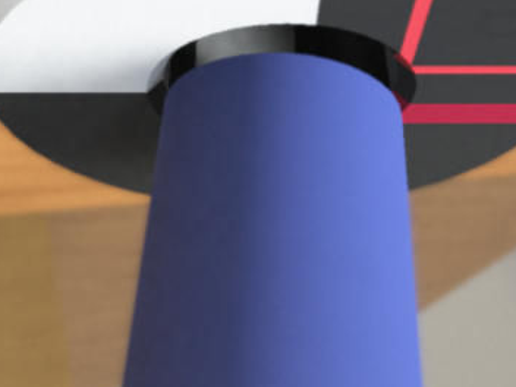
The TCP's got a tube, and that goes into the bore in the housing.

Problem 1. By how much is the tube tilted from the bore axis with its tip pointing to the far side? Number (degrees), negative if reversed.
3
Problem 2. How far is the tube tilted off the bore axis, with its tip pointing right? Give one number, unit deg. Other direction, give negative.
4
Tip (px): (281,117)
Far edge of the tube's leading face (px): (283,170)
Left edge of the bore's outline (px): (163,97)
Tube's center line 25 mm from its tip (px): (273,339)
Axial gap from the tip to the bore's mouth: 0.3 cm
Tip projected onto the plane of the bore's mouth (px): (280,94)
